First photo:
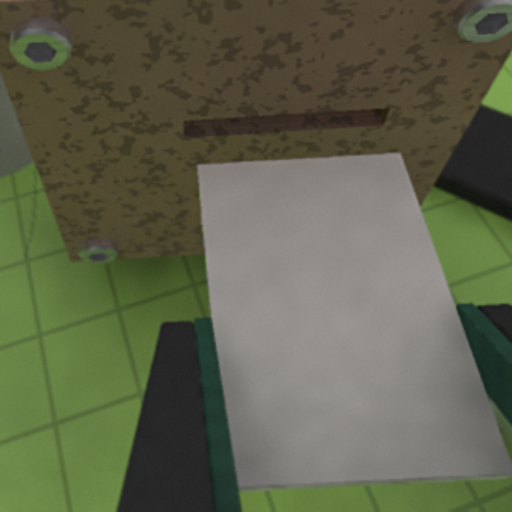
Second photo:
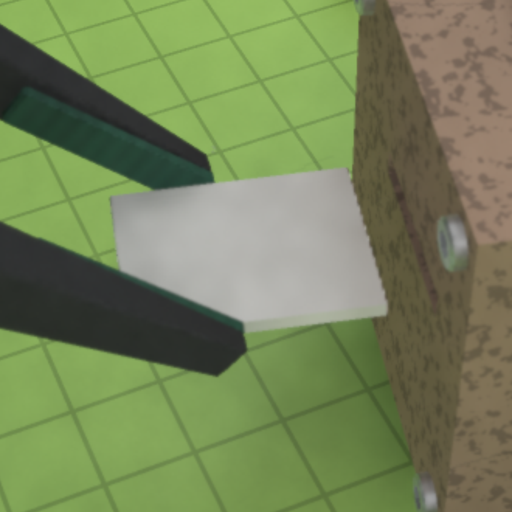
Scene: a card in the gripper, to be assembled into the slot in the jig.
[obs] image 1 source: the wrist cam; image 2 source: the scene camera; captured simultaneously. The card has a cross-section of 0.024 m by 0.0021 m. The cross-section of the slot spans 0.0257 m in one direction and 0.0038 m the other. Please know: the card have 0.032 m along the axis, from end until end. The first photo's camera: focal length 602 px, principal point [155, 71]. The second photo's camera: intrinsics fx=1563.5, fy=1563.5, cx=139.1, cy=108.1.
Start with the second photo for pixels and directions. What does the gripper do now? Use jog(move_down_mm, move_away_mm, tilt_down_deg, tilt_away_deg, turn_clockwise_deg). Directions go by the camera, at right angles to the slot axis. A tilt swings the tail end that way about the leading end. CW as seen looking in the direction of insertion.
jog(-0.2, 0.3, 0, 0, 0)
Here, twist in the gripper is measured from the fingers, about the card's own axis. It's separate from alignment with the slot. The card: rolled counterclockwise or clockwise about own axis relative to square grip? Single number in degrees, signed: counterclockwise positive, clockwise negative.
0
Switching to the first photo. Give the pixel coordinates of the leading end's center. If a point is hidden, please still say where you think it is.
[297, 162]
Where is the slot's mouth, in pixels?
[285, 123]
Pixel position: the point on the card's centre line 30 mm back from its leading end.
[362, 456]
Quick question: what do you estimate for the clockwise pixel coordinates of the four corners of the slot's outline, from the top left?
[183, 120], [390, 107], [383, 125], [183, 138]
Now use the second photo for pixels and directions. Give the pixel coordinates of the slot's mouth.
[411, 230]
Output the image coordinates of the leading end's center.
[367, 238]
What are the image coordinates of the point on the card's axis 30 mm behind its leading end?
[134, 266]
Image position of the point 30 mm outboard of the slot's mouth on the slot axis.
[179, 259]
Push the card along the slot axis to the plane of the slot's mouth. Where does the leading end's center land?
[412, 232]
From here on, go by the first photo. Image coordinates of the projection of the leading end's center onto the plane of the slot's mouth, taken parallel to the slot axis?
[288, 122]
